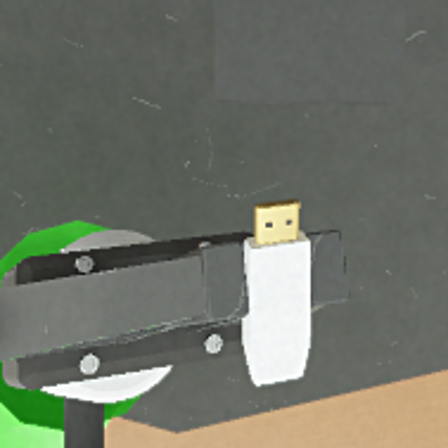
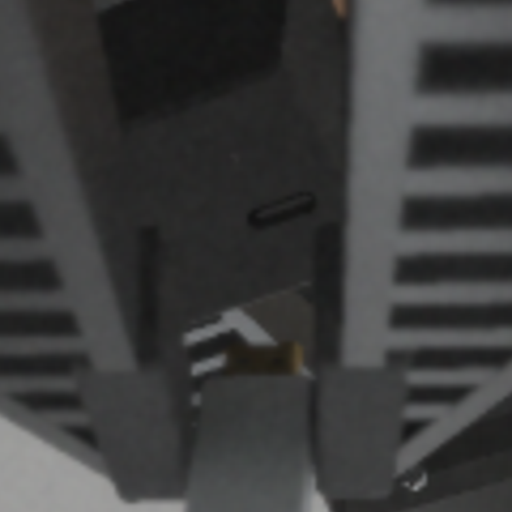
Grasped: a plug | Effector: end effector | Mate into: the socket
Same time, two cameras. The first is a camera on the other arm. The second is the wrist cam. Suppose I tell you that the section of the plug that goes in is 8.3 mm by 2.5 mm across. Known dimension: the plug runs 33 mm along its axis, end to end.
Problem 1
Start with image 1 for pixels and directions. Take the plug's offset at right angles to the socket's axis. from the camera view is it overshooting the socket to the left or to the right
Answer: to the right
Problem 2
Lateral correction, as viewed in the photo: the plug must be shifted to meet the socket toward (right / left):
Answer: Left
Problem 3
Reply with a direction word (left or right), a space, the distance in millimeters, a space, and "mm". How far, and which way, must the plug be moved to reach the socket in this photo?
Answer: left 1.9 mm
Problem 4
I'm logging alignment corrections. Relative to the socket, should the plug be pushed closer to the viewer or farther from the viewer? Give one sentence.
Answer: It should be pushed farther from the viewer.
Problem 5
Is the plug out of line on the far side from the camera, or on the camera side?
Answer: On the camera side, 3.0 mm.
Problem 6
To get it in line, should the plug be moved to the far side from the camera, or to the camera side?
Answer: To the far side from the camera, 3.0 mm.
